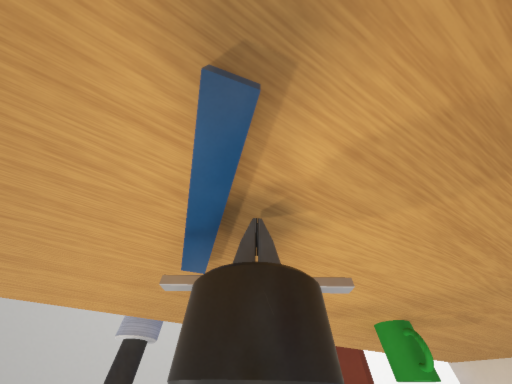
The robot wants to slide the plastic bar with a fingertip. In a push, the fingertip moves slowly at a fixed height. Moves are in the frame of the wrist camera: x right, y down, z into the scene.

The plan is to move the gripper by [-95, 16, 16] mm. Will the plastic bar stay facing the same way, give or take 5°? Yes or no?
No

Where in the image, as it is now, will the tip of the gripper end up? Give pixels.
[152, 236]

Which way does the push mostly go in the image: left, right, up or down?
left
